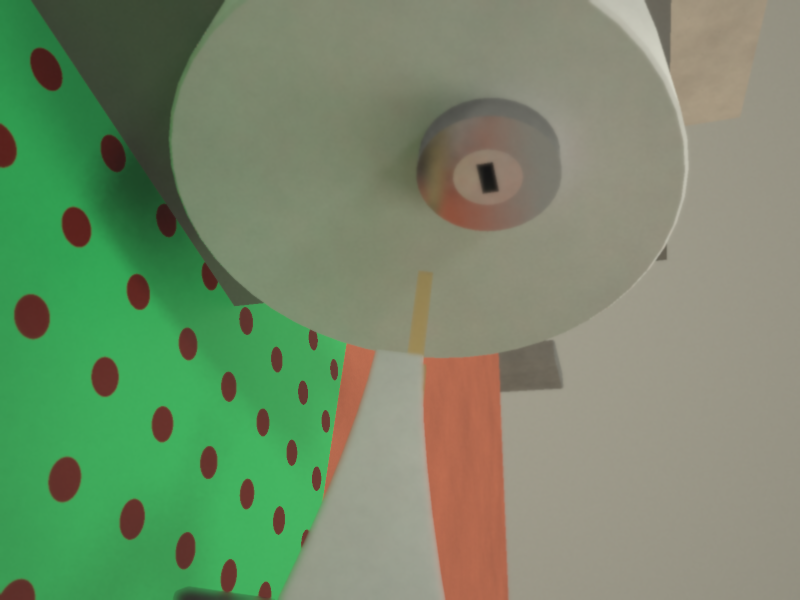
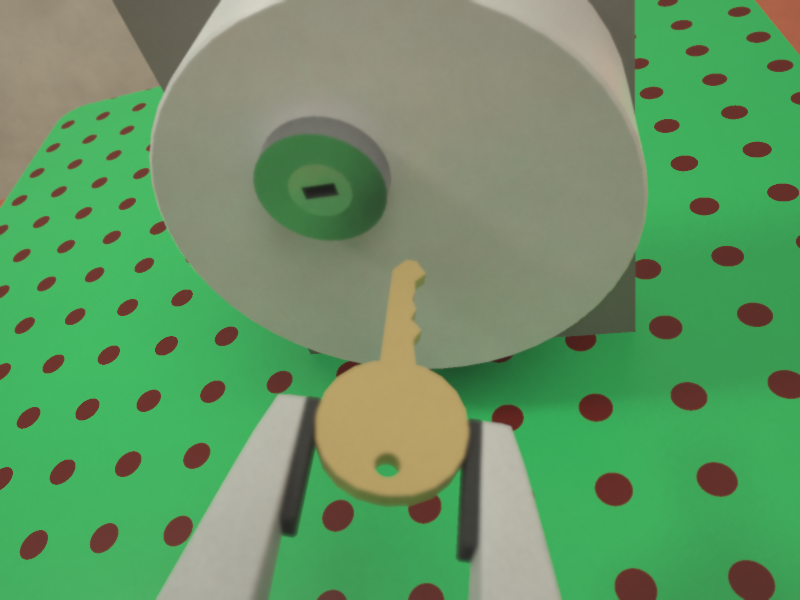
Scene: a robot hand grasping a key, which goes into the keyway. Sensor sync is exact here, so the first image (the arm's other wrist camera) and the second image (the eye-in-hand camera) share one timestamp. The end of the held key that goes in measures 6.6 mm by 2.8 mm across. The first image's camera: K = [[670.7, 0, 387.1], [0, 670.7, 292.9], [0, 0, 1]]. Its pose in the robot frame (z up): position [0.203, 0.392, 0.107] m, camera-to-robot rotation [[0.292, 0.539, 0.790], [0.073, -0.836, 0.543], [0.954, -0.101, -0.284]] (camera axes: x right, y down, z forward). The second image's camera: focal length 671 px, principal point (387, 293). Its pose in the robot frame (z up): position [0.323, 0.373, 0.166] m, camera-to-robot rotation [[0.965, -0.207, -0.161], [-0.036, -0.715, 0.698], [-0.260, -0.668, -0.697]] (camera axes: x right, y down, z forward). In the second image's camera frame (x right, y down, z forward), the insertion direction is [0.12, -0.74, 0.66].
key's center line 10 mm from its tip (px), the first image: (420, 313)
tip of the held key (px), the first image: (425, 274)
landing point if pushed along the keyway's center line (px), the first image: (428, 247)
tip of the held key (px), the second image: (410, 265)
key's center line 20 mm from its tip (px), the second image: (401, 347)
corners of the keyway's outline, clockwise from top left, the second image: (300, 187), (334, 182), (339, 195), (306, 199)
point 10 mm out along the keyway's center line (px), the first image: (486, 214)
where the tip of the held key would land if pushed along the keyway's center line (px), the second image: (414, 238)
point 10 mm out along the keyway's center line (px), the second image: (309, 226)
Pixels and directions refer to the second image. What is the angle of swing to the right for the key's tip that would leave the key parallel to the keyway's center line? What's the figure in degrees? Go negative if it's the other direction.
1
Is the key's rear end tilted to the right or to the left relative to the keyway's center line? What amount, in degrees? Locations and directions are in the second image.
1° right
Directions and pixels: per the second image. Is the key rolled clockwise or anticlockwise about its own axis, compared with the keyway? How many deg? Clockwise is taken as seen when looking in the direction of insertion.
19° clockwise
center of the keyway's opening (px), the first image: (487, 178)
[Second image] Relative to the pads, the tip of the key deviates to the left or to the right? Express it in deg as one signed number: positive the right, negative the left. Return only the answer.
-1
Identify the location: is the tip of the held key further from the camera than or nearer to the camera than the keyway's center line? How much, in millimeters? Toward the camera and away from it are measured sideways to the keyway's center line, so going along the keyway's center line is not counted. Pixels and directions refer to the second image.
7 mm further
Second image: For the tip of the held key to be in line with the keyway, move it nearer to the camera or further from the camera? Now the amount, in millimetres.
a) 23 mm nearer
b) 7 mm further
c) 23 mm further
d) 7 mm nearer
d
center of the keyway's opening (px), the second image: (320, 191)
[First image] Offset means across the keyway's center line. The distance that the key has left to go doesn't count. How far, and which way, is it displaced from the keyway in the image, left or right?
10 mm left
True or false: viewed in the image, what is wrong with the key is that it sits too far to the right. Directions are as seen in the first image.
False
